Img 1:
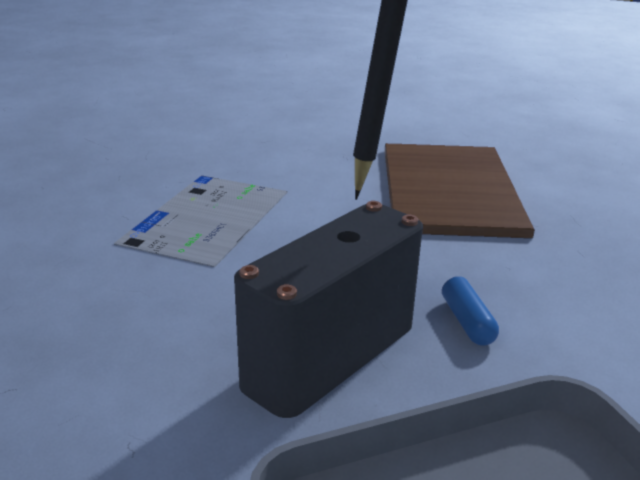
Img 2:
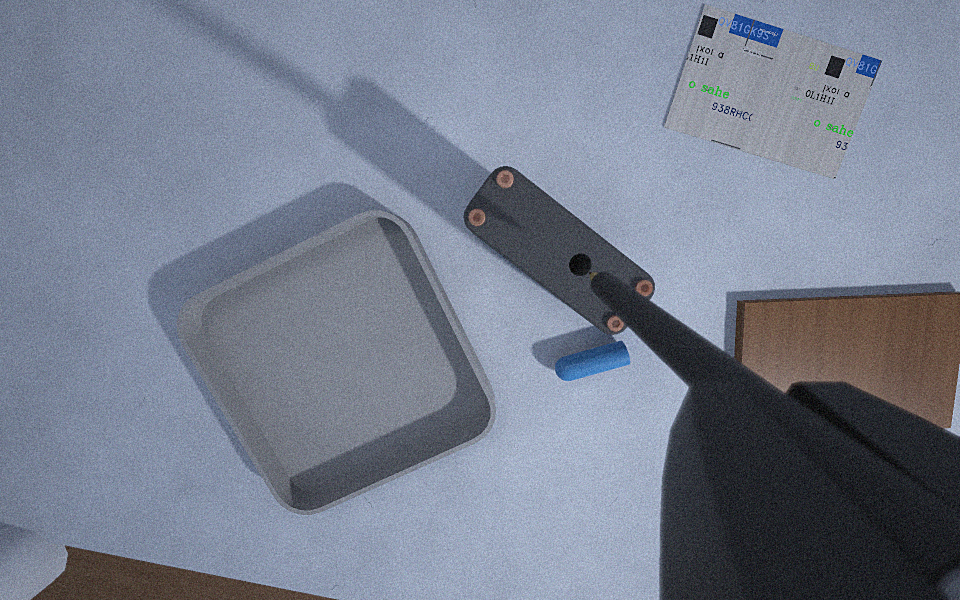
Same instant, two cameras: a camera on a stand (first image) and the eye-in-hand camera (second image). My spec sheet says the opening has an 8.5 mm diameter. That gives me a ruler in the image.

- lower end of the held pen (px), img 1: [356, 199]
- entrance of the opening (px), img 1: [348, 236]
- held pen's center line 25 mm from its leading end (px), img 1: [369, 131]
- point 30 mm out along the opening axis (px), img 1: [352, 158]
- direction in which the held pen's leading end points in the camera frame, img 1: [-0.14, 0.84, 0.52]
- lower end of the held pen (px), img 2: [590, 273]
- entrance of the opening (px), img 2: [580, 264]
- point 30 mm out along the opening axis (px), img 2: [604, 270]
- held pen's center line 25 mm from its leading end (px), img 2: [612, 291]
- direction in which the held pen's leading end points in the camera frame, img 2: [0.02, -0.27, 0.96]
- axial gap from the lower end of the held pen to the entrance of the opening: 0.015 m
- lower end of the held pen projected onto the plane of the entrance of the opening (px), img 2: [579, 270]
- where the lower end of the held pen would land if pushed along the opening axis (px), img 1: [354, 237]

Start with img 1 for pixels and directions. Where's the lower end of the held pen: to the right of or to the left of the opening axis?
right

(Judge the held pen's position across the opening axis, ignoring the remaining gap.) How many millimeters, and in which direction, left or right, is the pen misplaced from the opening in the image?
2 mm, right

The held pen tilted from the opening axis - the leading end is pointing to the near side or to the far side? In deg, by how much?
far side, 1°

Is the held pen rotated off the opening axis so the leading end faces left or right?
left

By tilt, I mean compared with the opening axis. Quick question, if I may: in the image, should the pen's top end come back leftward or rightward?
It should come back 7° leftward.

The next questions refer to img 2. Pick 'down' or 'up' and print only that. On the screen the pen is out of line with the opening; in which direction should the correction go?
up

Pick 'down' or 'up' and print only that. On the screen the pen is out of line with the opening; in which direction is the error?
down
